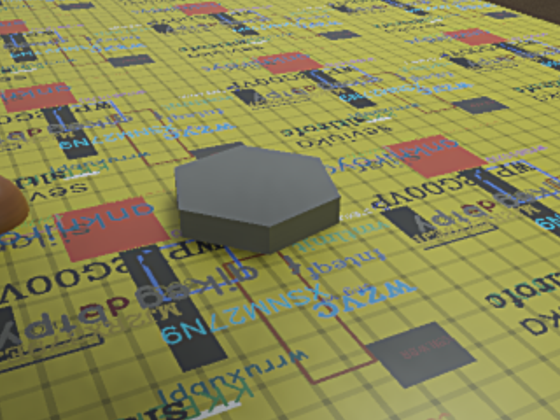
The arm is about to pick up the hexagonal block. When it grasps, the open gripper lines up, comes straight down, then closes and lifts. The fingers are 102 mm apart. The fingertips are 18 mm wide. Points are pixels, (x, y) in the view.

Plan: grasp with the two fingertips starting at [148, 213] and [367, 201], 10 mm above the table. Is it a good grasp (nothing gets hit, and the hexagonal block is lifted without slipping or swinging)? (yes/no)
yes
